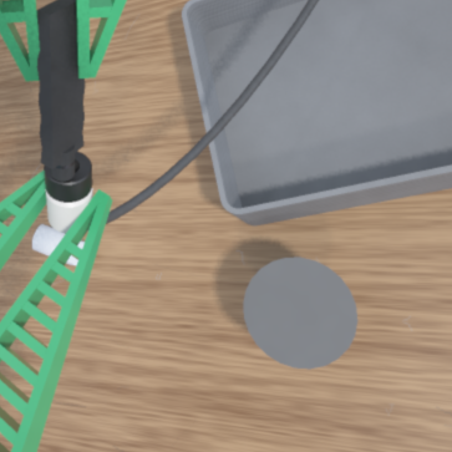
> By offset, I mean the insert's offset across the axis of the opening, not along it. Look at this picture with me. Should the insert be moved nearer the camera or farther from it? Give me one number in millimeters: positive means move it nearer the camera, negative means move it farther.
-4.1 mm

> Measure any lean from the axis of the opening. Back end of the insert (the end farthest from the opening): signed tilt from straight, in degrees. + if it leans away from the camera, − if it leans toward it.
5.3°

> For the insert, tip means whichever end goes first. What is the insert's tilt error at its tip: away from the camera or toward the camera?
The tip is off by 5.3° toward the camera.

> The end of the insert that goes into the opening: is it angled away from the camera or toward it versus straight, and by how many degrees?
Toward the camera, 5.3°

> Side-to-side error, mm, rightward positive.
-1.5 mm

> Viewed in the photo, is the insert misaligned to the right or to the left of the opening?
Left

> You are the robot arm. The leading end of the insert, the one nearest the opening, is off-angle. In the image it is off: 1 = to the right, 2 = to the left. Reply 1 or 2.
2
